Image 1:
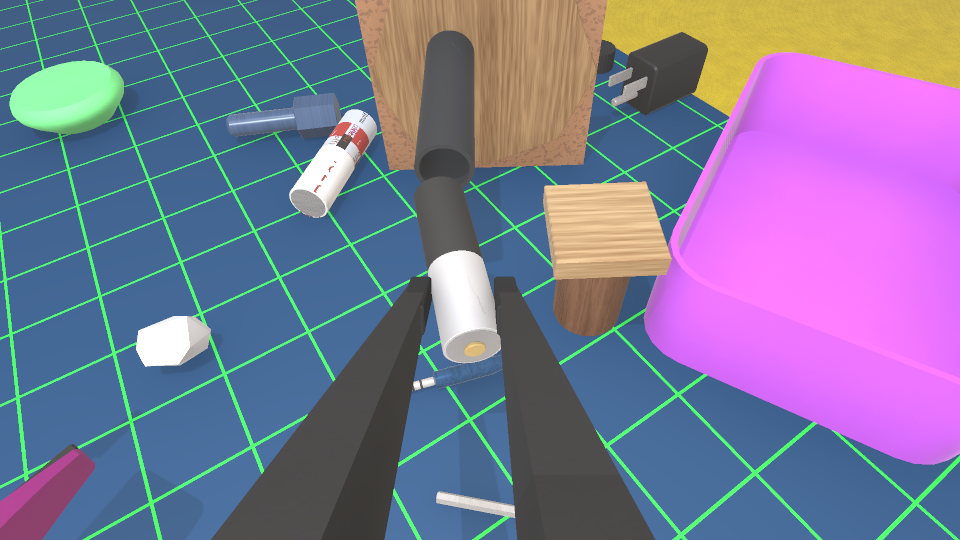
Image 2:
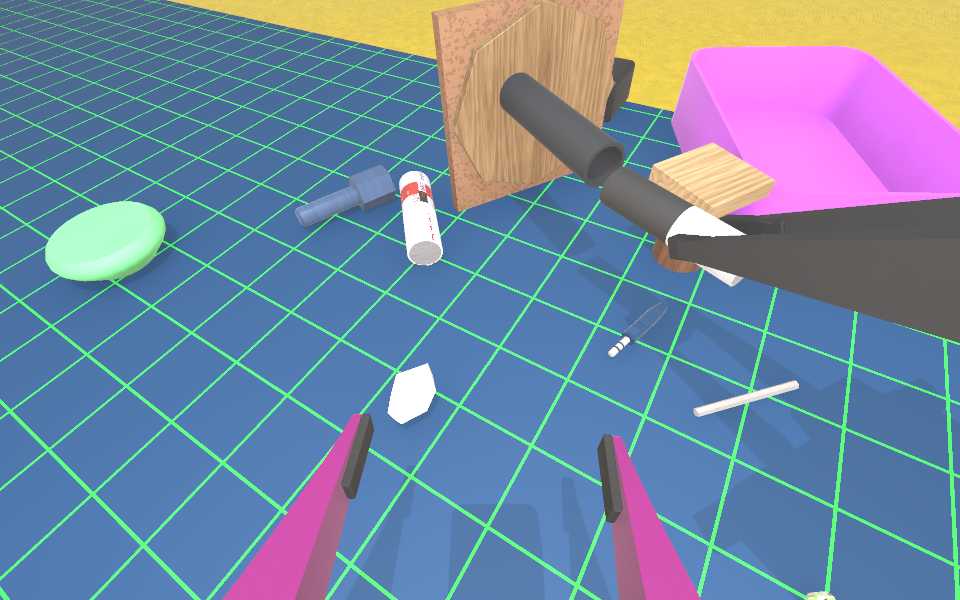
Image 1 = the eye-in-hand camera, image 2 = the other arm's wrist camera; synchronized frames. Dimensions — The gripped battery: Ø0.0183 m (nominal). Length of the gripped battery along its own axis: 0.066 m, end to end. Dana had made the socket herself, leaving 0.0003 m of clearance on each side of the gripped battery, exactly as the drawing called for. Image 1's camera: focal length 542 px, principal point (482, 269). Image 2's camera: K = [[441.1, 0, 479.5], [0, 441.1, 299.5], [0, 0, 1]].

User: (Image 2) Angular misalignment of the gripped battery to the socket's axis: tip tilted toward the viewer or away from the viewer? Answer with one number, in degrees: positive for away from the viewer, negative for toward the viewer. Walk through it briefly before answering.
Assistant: Tip at (613, 185)
30 mm back along its center line: (669, 219)
If it were straight, that would be at (659, 224)
The difference has a component of 5.2 px away from the viewer
At about 1.2 px/mm, that's 5.2 / 1.2 = 4.3 mm
Its back end leans asin(4.3 / 30) = 8° that way, so its tip points toward the viewer
Final answer: -8
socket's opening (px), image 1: (444, 168)
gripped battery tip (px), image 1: (438, 195)
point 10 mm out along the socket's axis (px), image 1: (443, 187)
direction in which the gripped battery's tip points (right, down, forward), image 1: [-0.21, -0.76, 0.62]
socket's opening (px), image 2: (604, 165)
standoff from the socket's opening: 10.6 mm
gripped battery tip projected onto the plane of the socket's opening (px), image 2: (599, 173)
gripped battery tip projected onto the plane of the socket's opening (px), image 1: (439, 176)

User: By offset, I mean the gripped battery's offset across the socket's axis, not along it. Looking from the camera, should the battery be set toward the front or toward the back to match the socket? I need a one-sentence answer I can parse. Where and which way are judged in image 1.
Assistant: It should be set toward the front.

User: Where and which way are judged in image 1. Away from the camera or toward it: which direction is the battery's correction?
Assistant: Toward the camera.
